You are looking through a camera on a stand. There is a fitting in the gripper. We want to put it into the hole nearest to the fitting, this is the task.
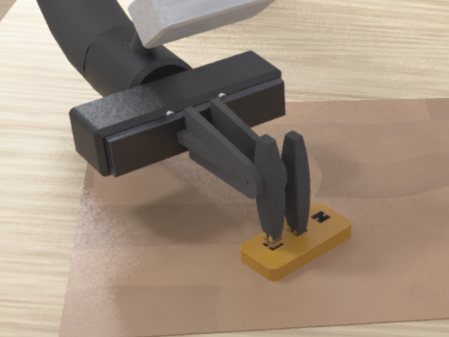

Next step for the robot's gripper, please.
It's lined up and straight, so push it straight in.
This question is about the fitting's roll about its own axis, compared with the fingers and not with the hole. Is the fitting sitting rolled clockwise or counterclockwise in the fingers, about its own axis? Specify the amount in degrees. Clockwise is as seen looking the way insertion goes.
Can't tell exactly from this view: probably between 1.0 degrees clockwise and 29.0 degrees counterclockwise. A closer look or another angle would help.
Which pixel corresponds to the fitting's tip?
[273, 243]
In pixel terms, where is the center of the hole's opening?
[273, 244]
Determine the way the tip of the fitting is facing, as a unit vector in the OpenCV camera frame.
[-0.06, 0.74, 0.67]
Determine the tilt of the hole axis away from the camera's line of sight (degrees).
52.0 degrees
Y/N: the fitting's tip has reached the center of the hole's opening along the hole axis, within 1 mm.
Yes
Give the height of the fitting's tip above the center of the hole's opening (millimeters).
0.3 mm
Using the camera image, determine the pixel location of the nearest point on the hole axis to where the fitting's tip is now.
[273, 243]
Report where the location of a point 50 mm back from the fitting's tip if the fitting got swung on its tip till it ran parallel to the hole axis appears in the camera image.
[269, 170]
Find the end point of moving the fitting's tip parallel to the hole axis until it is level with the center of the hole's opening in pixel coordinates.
[273, 244]
